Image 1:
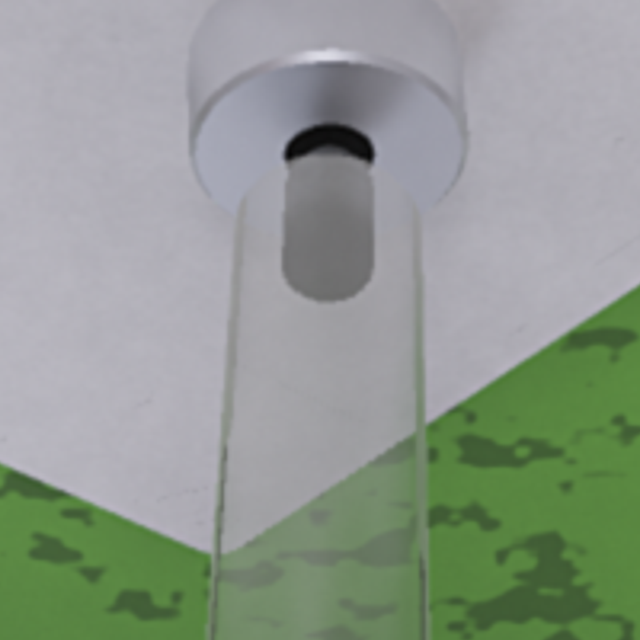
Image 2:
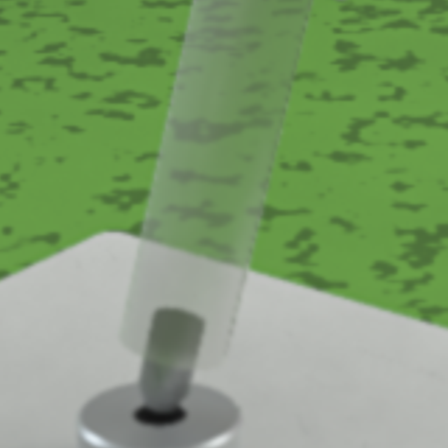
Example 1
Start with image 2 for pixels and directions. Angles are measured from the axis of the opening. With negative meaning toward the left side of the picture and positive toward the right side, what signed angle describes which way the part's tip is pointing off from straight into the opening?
-13°

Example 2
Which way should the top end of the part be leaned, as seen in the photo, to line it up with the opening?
Left

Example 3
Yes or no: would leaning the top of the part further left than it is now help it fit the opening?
yes

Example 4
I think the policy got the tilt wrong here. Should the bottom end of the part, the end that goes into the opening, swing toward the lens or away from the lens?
away

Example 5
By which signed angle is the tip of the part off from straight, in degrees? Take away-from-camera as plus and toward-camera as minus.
-3°

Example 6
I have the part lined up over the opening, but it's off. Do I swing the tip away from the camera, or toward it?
Away from the camera.
